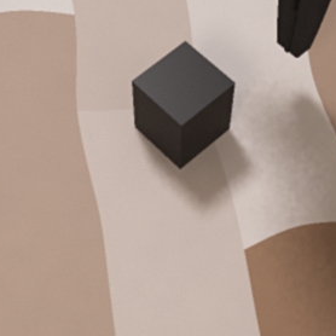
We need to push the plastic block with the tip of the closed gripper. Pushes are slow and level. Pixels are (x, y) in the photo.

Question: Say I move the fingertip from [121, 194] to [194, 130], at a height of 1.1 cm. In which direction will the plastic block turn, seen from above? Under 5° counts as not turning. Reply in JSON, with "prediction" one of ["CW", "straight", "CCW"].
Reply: {"prediction": "CCW"}
